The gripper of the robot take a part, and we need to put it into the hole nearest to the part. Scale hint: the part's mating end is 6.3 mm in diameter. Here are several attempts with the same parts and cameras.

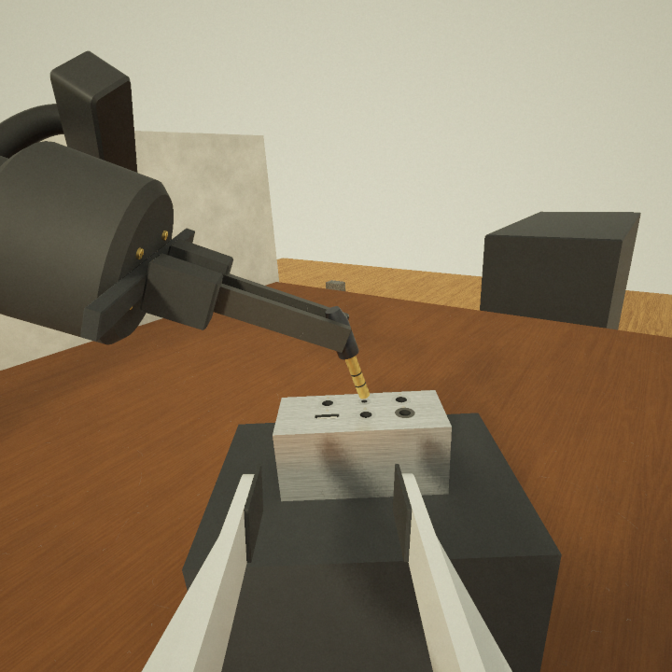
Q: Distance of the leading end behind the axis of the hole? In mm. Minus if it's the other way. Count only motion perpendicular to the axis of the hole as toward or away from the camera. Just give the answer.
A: 2.4
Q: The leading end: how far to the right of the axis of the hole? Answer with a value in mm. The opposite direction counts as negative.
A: -0.2

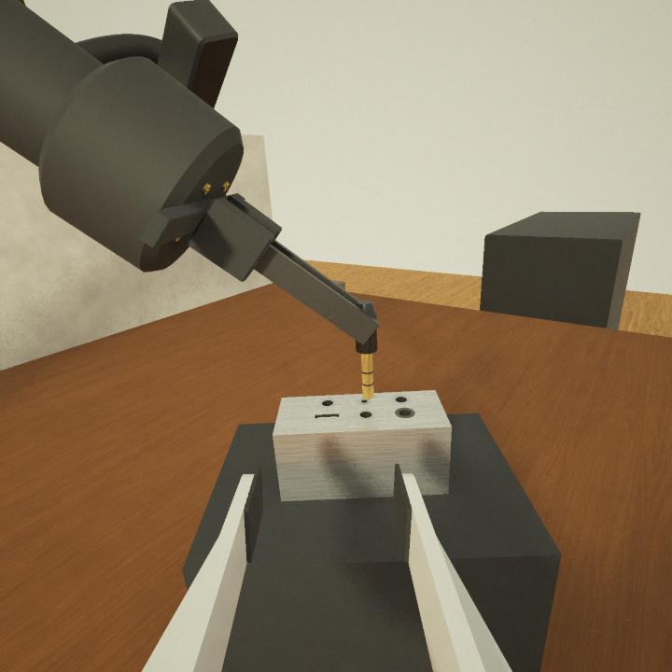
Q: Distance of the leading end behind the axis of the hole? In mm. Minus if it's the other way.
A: 1.9
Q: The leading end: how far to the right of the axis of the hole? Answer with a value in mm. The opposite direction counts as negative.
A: 1.7

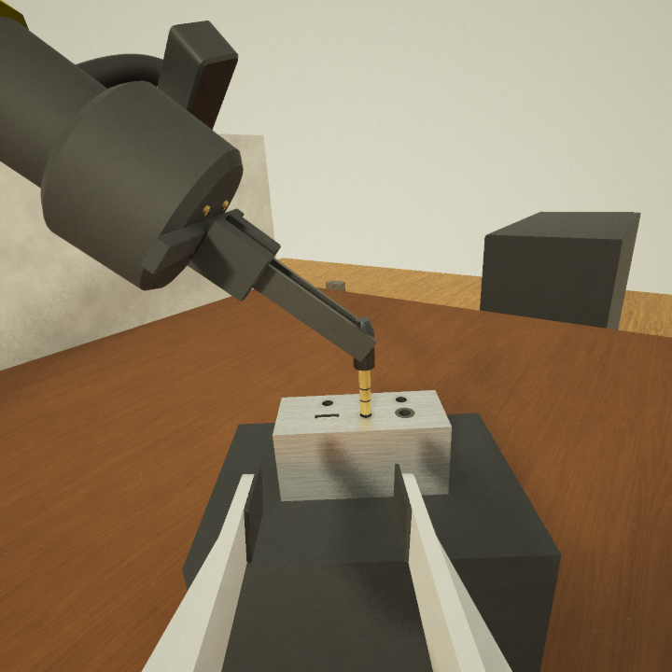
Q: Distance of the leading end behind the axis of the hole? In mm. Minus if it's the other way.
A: 0.0
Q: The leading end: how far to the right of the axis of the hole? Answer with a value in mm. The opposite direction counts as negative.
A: 0.0

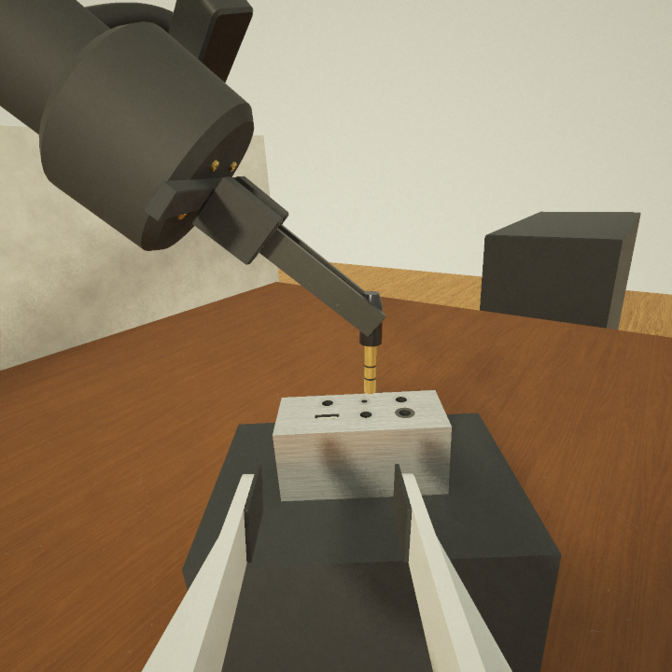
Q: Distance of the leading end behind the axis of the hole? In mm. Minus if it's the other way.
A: -3.0
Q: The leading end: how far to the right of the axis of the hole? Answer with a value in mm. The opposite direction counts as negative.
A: 2.6
